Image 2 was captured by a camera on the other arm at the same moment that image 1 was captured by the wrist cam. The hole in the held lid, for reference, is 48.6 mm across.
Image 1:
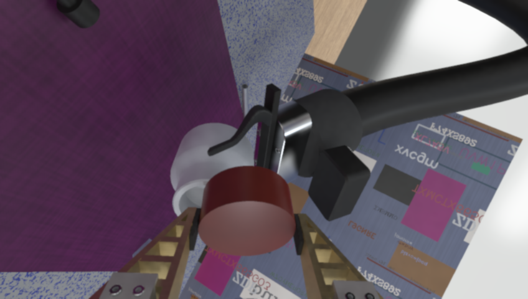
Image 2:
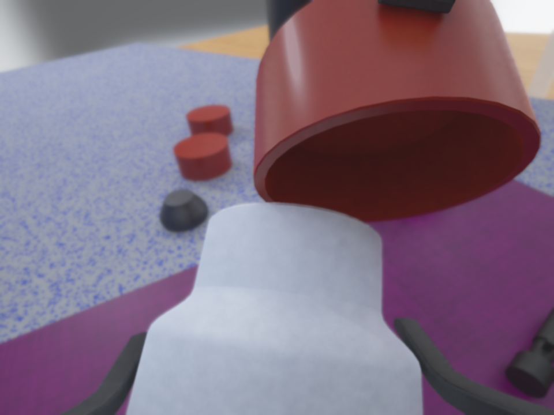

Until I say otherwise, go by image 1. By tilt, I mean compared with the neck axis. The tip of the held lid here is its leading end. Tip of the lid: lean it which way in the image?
Right

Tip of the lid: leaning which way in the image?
Left

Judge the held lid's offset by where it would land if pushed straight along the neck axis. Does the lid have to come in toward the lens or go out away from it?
out

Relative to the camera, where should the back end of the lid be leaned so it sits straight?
Toward the camera

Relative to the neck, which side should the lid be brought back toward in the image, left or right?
Left

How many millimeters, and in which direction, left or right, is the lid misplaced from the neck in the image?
24 mm, right
